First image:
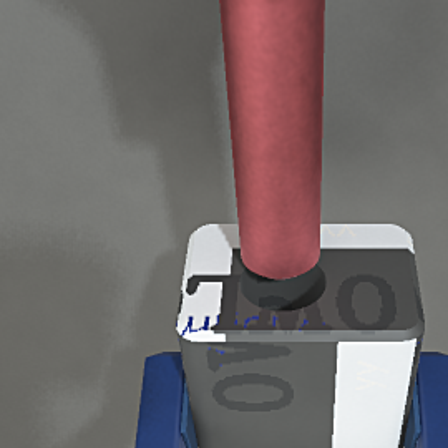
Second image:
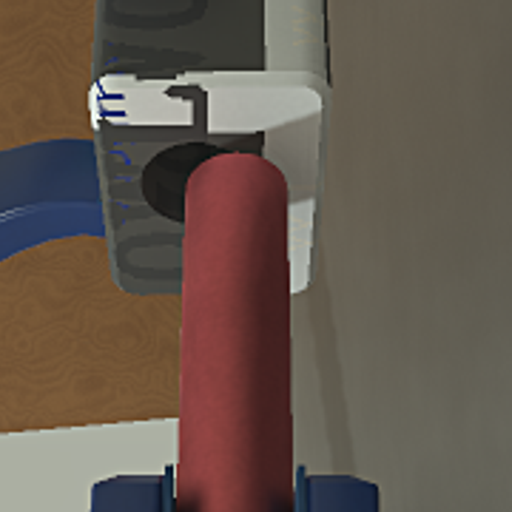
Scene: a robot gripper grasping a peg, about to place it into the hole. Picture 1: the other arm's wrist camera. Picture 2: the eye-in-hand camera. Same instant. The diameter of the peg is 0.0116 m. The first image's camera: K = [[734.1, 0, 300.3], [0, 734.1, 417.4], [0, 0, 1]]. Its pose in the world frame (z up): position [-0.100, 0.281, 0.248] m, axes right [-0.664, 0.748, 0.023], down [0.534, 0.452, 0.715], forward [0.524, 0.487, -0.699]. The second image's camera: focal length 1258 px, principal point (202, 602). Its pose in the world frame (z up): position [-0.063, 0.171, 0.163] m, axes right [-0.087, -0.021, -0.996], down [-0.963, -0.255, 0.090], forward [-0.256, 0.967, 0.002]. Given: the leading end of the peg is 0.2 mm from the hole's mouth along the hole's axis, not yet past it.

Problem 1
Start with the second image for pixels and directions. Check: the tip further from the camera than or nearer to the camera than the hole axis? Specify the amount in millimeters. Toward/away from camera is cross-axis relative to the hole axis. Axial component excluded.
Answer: 0 mm
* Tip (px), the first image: (280, 259)
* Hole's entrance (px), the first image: (283, 281)
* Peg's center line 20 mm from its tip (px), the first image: (276, 133)
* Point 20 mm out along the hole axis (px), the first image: (279, 154)
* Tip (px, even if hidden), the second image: (236, 183)
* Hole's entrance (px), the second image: (195, 185)
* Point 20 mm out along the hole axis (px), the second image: (193, 324)
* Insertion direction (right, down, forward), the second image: [0.01, -0.89, 0.45]
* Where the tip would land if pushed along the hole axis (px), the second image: (236, 182)
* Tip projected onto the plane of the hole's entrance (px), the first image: (280, 260)

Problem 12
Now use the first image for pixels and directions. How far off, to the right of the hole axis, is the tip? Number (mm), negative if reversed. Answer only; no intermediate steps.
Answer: 0
